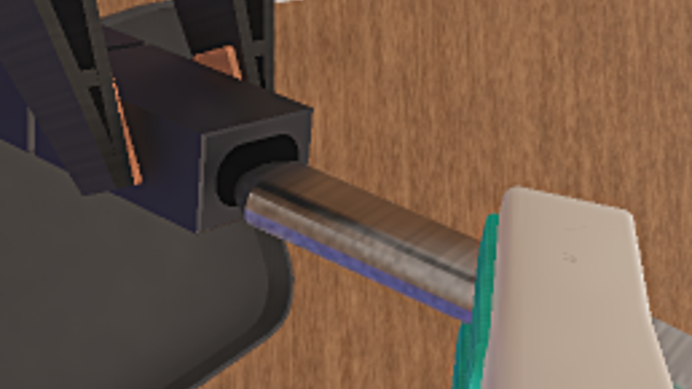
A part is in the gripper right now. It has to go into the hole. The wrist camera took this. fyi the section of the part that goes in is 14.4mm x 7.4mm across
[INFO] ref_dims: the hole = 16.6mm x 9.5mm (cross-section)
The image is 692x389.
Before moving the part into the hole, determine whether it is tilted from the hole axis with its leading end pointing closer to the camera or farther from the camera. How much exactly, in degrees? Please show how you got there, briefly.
Leading end at (252, 182)
50 mm back along its center line: (565, 322)
If it were straight, that would be at (540, 309)
The difference has a component of 34.9 px farther from the camera
At about 3.41 px/mm, that's 34.9 / 3.41 = 10.2 mm
Its back end leans asin(10.2 / 50) = 12° that way, so its leading end points closer to the camera
Answer: 12° closer

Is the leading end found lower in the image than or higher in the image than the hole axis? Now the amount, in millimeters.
1.9 mm lower

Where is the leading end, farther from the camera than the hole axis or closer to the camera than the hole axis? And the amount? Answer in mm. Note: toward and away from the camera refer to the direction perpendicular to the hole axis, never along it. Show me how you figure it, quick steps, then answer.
Leading end at (252, 182), hole at (258, 169)
Gap along the axis ≈ 2.0 mm
Pushed straight in, it lands at (242, 177)
Its miss has a component of 11.1 px closer to the camera
Scale that way ≈ 4.61 px/mm
Offset = 11.1 / 4.61 = 2.4 mm
Answer: 2.4 mm closer

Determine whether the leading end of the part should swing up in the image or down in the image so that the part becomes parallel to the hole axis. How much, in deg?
0°

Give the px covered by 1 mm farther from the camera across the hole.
4.6
